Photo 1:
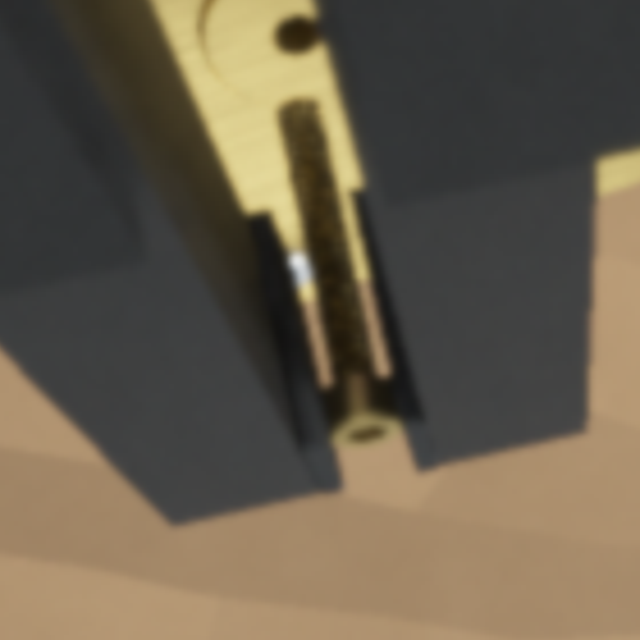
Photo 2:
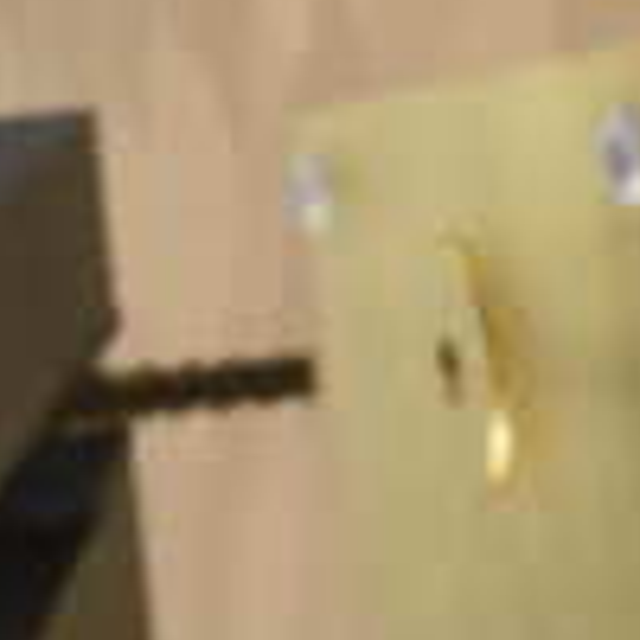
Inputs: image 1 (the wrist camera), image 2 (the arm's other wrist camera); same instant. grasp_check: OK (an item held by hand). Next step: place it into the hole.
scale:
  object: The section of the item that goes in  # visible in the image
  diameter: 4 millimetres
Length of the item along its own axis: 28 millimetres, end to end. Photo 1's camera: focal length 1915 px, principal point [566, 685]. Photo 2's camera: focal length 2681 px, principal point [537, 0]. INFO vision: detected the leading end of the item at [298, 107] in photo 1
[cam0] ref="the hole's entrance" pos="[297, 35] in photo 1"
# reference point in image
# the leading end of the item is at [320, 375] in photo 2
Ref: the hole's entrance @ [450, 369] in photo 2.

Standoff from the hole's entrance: 8.2 mm
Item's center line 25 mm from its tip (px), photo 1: [358, 394]

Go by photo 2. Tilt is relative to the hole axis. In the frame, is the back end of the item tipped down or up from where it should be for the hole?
up

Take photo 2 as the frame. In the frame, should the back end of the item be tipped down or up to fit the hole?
down
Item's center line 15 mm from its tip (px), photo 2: [68, 401]

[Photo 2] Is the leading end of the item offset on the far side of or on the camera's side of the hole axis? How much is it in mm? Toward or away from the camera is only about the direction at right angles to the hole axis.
Camera's side, 0.3 mm

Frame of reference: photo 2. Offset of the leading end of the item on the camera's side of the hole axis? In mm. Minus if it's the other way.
0.3
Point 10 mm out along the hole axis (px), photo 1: [315, 120]

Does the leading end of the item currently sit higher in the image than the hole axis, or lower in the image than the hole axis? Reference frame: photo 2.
Higher
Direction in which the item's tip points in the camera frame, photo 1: [-0.22, -0.95, 0.22]
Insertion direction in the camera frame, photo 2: [0.92, -0.13, 0.36]
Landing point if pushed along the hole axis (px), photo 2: [448, 351]
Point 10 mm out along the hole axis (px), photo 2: [293, 399]

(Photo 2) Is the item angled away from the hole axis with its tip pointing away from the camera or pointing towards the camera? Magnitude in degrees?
Towards, 16°

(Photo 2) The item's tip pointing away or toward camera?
toward
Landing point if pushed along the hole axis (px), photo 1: [284, 38]

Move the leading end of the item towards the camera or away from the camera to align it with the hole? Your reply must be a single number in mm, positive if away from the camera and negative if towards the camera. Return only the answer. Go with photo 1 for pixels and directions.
-0.1

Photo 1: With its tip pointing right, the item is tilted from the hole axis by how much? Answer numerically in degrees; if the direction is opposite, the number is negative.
0
